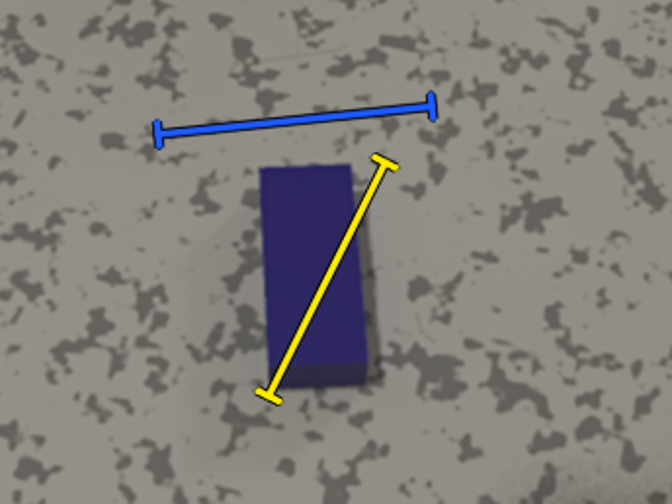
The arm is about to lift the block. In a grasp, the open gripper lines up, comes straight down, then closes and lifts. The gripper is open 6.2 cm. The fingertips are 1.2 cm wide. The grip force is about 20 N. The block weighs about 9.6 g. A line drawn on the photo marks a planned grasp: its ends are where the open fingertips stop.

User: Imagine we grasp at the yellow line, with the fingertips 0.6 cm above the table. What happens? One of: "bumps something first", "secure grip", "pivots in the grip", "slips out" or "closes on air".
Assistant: secure grip
